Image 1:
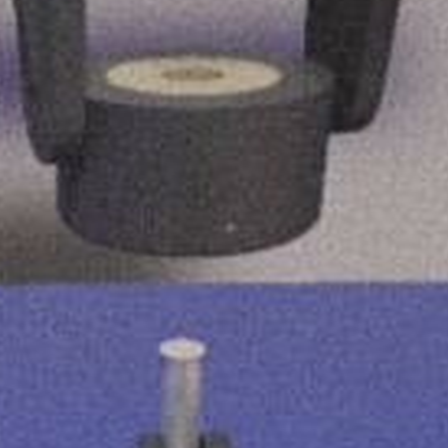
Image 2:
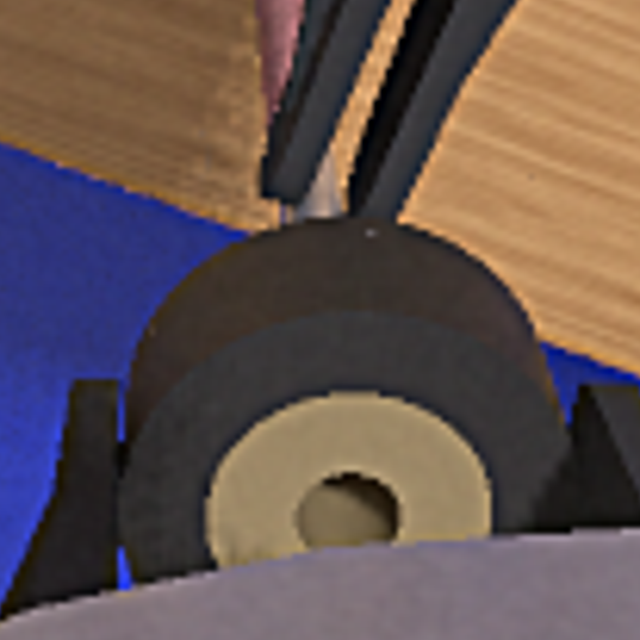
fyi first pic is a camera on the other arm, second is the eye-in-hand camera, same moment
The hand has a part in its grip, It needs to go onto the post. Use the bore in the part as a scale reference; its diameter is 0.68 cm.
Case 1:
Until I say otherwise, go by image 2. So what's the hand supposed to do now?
It's lined up and straight, so guide it straight on.
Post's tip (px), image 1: (182, 349)
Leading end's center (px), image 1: (187, 214)
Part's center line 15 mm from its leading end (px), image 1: (192, 76)
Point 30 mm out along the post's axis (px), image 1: (191, 94)
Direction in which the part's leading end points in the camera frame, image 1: [0.02, 0.85, 0.52]
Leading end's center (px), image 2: (334, 404)
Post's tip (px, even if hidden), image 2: (321, 300)
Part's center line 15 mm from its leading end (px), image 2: (348, 516)
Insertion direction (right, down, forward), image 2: [0.06, -0.50, 0.86]
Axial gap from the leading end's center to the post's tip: 16.9 mm
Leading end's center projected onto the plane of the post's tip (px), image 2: (321, 300)
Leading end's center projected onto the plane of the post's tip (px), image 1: (182, 349)
